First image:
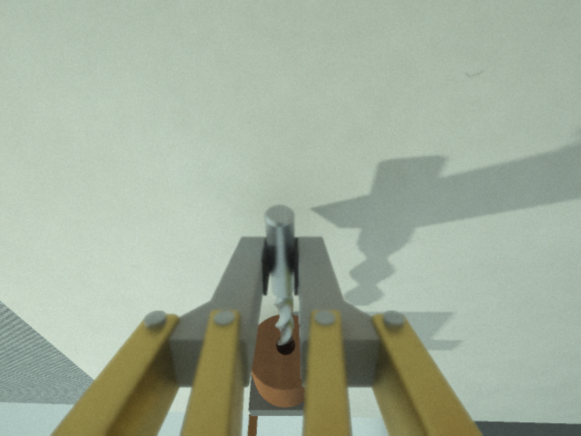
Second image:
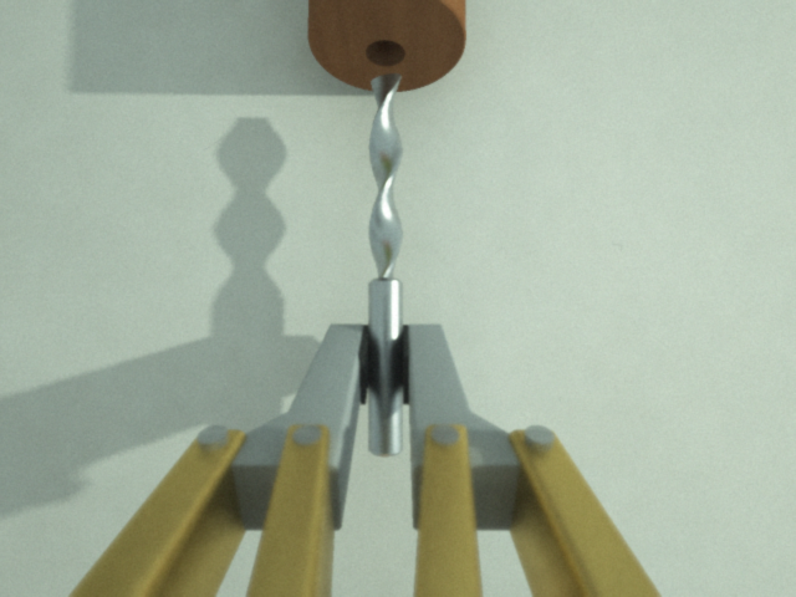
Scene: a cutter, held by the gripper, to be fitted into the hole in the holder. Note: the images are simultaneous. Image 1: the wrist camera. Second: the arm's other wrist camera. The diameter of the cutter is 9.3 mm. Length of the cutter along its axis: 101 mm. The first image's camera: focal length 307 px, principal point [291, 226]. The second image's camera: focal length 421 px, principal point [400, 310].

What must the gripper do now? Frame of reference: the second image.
It's lined up and straight, so push it straight in.
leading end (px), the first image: [285, 340]
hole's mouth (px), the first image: [285, 345]
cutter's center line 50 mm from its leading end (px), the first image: [283, 295]
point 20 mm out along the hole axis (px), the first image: [285, 330]
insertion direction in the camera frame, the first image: [0.00, 0.66, 0.75]
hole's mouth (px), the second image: [385, 53]
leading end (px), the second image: [386, 79]
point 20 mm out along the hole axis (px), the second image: [385, 124]
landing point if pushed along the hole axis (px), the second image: [386, 54]
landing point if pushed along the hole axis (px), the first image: [285, 345]
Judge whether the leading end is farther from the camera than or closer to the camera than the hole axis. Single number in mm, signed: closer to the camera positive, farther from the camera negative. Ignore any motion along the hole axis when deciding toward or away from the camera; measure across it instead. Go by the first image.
0
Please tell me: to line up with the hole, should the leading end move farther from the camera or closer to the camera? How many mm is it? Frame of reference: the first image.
0 mm
